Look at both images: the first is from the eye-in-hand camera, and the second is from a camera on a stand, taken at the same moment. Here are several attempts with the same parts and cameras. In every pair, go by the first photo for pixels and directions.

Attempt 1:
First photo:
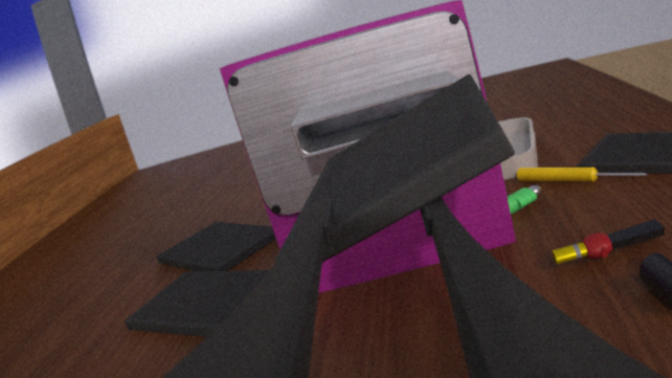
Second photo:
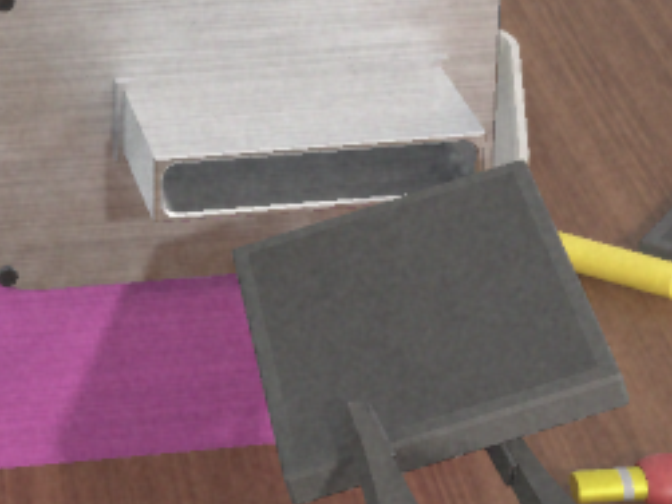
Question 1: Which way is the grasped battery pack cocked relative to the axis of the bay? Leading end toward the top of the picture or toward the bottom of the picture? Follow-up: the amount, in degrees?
2.0° up
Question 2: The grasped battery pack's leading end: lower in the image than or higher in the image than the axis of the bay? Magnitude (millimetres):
2.3 mm higher

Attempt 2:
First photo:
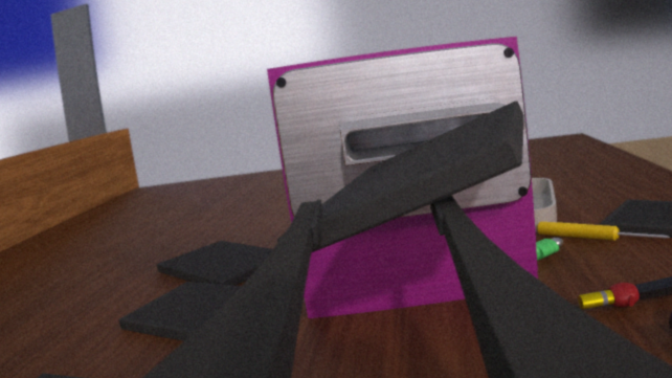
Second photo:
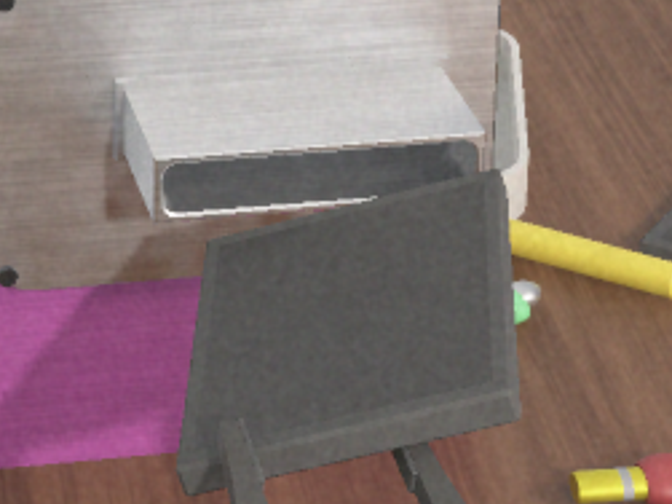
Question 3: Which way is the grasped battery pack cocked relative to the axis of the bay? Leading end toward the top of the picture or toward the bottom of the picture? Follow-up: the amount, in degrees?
3.2° up
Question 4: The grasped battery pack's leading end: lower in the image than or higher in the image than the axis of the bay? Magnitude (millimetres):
0.9 mm lower

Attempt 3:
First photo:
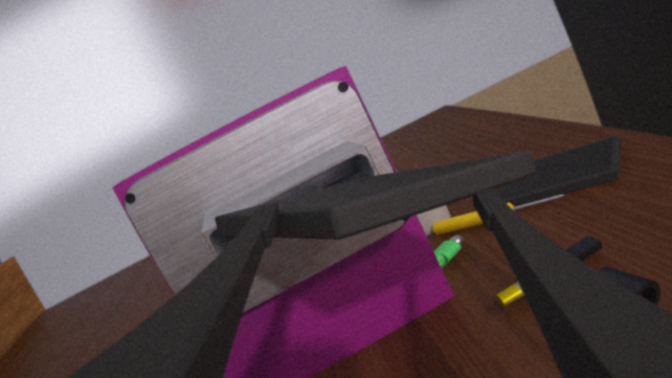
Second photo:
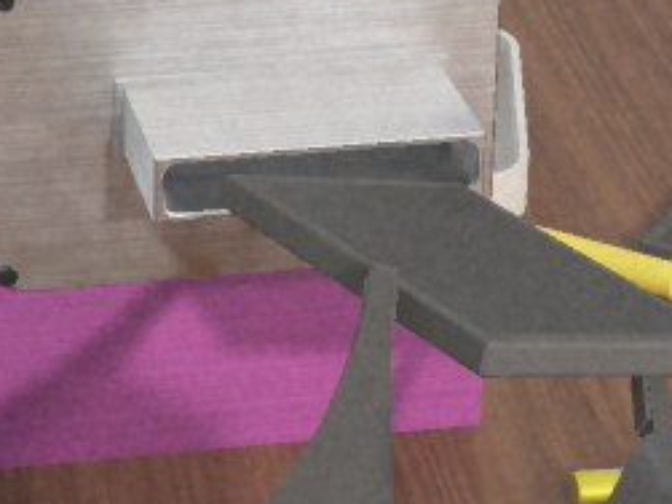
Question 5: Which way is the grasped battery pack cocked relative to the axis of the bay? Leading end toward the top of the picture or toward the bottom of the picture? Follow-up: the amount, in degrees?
11.0° down
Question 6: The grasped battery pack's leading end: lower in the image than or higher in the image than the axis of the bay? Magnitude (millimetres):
2.7 mm higher

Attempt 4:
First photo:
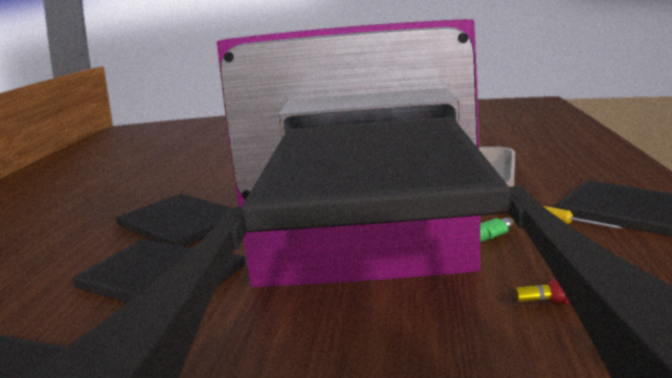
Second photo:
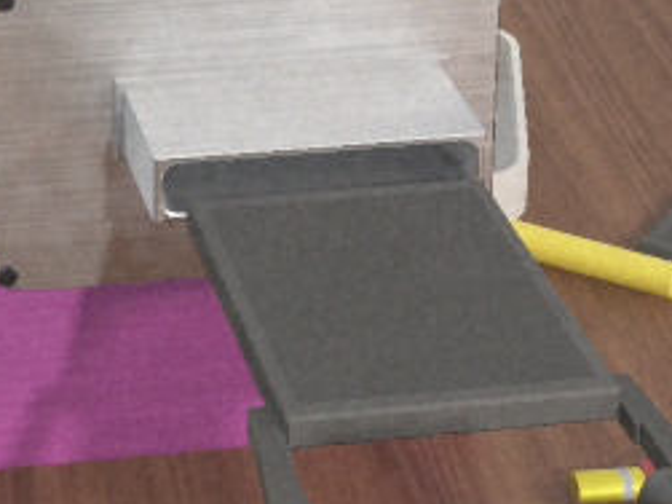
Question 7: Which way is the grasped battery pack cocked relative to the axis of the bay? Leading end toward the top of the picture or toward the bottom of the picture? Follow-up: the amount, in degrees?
0.0°
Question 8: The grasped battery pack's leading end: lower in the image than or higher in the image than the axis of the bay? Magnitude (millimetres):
0.0 mm
